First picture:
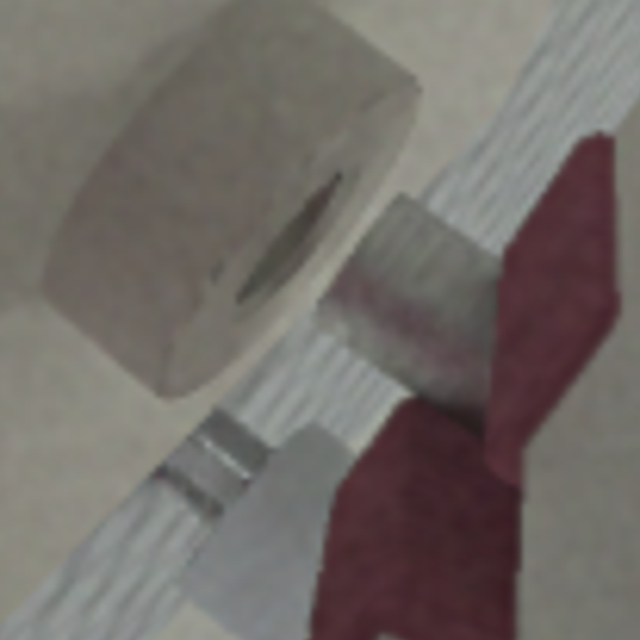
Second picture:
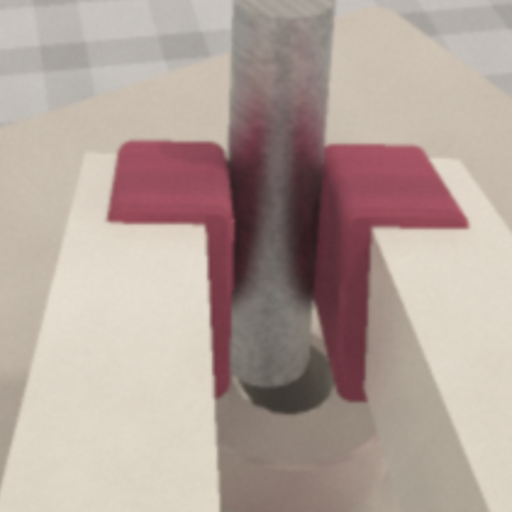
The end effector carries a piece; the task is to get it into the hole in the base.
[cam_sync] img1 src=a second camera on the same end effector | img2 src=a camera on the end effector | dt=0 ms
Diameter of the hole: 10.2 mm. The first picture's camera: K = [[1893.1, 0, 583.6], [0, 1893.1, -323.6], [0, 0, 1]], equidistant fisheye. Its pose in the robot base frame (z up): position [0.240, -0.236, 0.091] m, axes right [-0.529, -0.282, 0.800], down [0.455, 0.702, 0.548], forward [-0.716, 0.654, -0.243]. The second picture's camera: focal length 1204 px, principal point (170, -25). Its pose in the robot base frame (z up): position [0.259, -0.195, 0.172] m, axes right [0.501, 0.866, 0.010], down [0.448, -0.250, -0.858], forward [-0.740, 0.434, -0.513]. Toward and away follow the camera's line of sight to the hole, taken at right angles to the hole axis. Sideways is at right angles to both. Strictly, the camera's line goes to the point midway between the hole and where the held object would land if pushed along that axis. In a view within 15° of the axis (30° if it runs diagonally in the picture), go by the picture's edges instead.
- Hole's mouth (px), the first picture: (296, 245)
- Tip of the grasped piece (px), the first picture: (356, 256)
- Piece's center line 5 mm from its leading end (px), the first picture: (429, 307)
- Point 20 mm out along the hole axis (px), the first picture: (574, 456)
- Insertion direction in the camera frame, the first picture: [-0.80, -0.55, 0.24]
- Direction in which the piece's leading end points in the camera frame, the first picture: [-0.83, -0.54, 0.15]
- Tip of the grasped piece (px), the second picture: (264, 354)
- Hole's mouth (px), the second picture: (286, 369)
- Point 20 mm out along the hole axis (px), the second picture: (298, 227)
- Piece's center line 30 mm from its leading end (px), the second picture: (278, 106)
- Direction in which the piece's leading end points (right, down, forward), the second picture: [-0.01, 0.90, 0.43]
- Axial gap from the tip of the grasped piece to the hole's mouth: 0.4 cm
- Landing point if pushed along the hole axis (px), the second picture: (263, 377)
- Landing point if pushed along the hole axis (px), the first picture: (307, 218)

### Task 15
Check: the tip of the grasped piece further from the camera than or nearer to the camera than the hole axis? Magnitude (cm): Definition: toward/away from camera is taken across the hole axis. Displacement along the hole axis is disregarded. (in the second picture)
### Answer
Nearer, 0.1 cm

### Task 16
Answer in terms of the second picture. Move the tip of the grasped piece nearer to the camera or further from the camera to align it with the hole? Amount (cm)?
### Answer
Further, 0.1 cm

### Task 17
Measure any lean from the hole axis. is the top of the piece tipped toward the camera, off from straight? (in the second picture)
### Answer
no

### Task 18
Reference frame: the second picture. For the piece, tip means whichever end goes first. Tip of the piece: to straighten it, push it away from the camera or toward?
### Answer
Away

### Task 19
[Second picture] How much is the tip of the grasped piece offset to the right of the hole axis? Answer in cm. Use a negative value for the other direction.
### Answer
-0.2

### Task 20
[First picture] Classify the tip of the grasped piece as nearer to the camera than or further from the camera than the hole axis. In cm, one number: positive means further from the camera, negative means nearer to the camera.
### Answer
-0.2

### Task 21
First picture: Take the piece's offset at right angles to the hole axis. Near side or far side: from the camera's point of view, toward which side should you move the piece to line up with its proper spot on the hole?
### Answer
Far side
